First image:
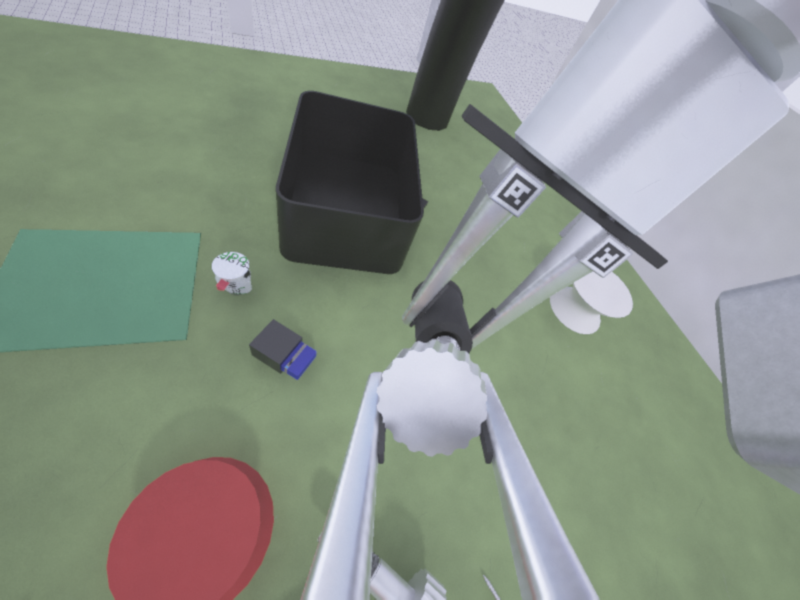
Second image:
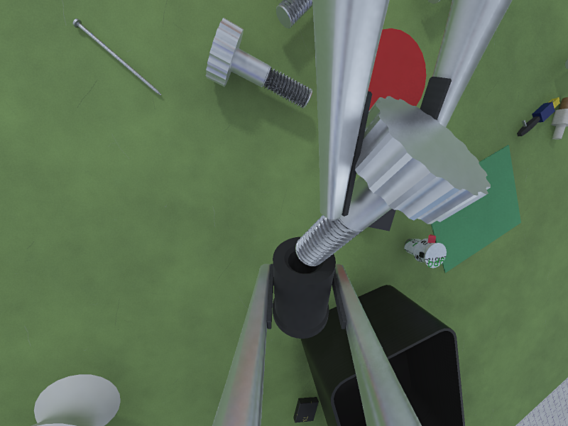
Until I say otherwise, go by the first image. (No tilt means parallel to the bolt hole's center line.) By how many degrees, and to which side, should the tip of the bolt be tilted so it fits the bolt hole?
6° to the left

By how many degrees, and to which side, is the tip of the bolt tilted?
6° to the right

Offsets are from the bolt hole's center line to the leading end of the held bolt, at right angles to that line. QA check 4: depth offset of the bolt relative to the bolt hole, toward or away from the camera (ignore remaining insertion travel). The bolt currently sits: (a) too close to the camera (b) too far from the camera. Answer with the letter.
a

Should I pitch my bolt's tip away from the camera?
No.

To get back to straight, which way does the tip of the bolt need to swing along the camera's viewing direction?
Toward the camera
